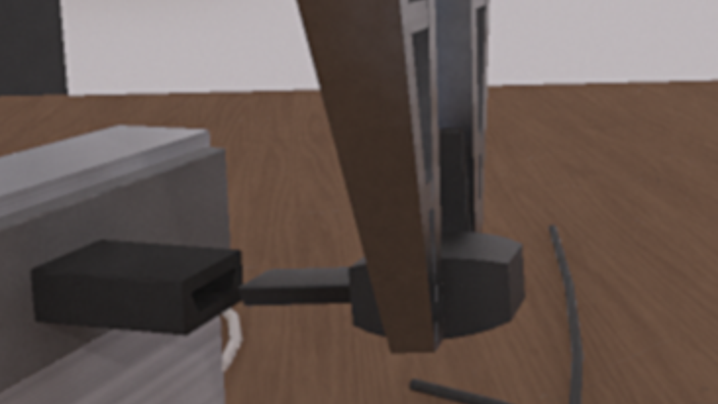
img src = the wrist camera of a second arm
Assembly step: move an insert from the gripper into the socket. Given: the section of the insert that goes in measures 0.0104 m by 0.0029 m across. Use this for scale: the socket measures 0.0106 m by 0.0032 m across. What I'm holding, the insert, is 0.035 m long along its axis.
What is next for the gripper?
Tilt the insert's tail end 6 degrees down in the image and 5 degrees toward the camera, pivoting on its tip. Roll it 4 degrees counterclockwise, as seen from its tail end. Move the insert 0.001 m down in the image and 0.002 m toward the camera. Then guide it straight in.
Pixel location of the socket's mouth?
(214, 291)
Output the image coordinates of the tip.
(254, 288)
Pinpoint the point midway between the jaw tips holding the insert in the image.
(440, 309)
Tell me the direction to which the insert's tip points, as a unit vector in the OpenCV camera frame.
[-0.99, 0.04, 0.10]
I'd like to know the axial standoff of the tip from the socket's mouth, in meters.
0.004 m
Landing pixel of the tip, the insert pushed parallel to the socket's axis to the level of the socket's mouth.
(224, 286)
